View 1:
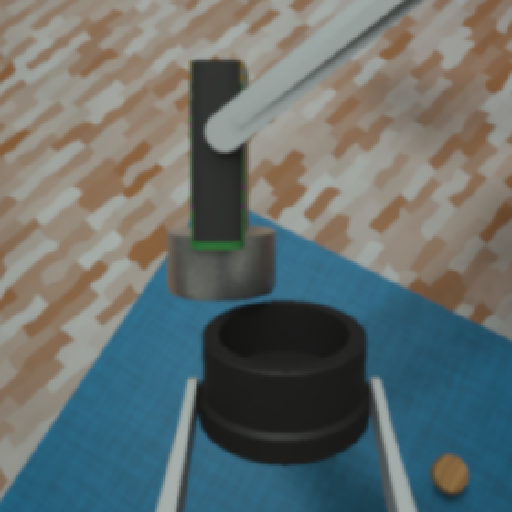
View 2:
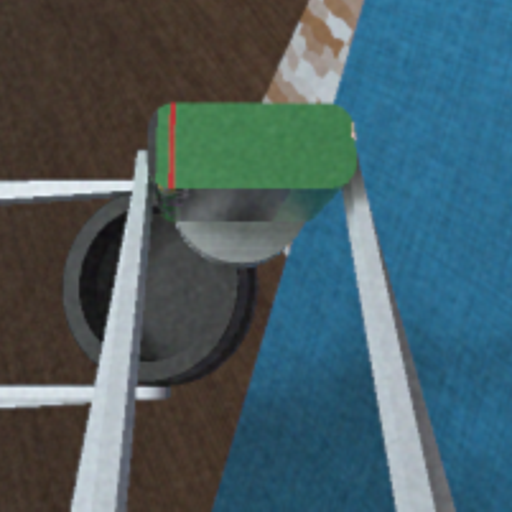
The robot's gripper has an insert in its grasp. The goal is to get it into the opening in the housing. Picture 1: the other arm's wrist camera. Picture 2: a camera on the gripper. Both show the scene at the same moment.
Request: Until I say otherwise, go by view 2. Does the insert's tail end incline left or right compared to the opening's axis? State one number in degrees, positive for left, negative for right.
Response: -11
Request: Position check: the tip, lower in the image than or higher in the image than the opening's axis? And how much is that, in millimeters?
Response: 18 mm higher
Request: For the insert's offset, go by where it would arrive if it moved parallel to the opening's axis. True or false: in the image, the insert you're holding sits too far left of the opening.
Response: False
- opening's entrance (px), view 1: (284, 331)
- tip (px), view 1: (222, 289)
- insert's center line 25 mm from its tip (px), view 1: (221, 203)
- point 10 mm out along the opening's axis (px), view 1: (284, 296)
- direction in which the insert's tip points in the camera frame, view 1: [0.00, 1.00, 0.07]
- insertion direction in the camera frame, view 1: [0.00, 0.97, 0.25]
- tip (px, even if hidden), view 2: (237, 198)
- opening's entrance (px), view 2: (149, 281)
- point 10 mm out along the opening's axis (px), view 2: (138, 278)
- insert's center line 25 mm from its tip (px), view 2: (242, 181)
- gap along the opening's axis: 3 mm
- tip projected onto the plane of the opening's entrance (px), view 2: (239, 199)
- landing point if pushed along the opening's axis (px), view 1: (222, 299)
